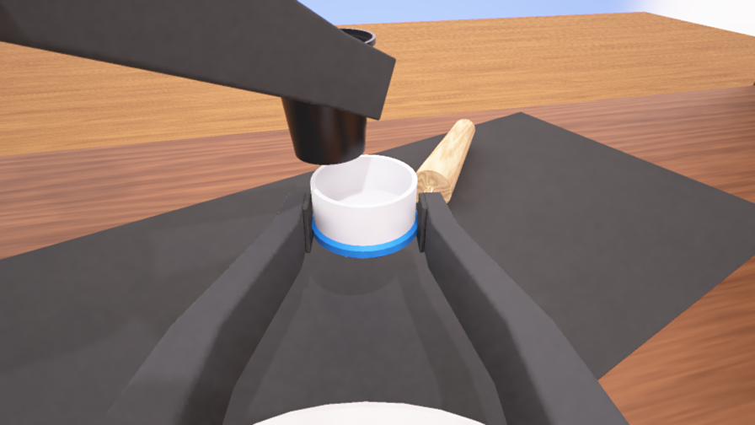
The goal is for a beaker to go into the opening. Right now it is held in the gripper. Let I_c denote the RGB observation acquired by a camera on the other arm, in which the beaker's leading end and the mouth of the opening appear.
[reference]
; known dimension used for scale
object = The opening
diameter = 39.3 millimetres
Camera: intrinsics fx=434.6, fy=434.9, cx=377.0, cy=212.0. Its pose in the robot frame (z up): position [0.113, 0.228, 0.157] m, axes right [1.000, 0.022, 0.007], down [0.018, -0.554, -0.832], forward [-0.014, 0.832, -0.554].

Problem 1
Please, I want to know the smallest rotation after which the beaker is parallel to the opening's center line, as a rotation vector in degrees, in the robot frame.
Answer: [1, 1, 0]
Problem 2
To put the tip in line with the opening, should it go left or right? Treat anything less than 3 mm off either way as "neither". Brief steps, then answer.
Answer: Tip at x=330, y=149, opening at x=363, y=178
Gap along the axis ≈ 11.8 mm
Pushed straight in, it lands at x=332, y=176
Its miss has a component of 31.4 px left
Scale that way ≈ 2.48 px/mm
Offset = 31.4 / 2.48 = 12.7 mm
Answer: Right
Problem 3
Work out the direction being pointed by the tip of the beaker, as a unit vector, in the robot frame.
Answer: [0.04, -0.02, -1.00]
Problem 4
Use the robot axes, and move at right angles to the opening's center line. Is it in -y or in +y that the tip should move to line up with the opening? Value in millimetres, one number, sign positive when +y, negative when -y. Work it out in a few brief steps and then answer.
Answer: Move right ≈ 12.7 mm, along [0.99, 0.10, 0.02]
Move away from the camera ≈ -3.2 mm, along [-0.10, 0.99, 0.00]
y: 12.7 × 0.1 + -3.2 × 0.99 = -1.9 mm
Answer: -1.9
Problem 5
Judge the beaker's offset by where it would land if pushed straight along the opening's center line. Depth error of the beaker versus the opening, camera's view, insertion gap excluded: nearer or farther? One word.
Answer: farther
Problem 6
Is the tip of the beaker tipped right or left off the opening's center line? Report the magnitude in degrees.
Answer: Right, 1 degree
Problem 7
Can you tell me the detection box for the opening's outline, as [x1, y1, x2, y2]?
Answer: [315, 156, 412, 204]
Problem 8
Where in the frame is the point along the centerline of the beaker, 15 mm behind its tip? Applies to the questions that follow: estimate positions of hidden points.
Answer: x=326, y=112
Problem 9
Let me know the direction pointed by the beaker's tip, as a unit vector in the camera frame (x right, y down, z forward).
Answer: [0.03, 0.84, 0.54]
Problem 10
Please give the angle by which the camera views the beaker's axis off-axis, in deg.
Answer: 66 degrees
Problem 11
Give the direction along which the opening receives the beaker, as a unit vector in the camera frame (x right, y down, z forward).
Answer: [0.01, 0.83, 0.55]
